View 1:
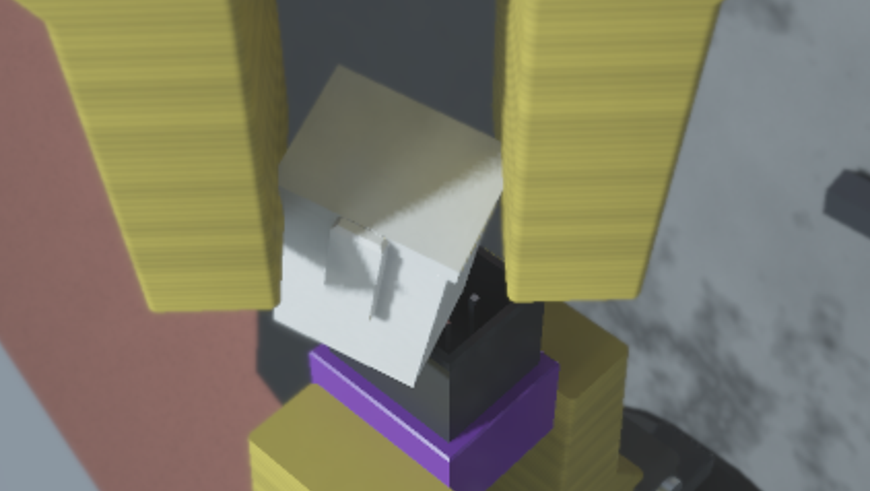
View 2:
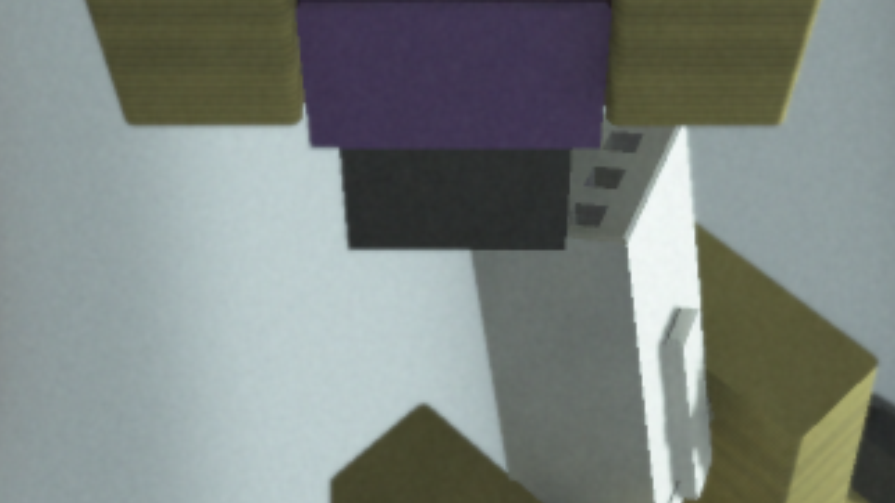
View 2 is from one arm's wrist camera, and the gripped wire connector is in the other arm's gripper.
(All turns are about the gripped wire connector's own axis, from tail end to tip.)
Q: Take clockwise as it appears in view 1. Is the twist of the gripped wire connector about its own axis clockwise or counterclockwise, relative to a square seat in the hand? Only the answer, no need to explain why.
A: clockwise
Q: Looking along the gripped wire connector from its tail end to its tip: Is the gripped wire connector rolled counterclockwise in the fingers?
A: no
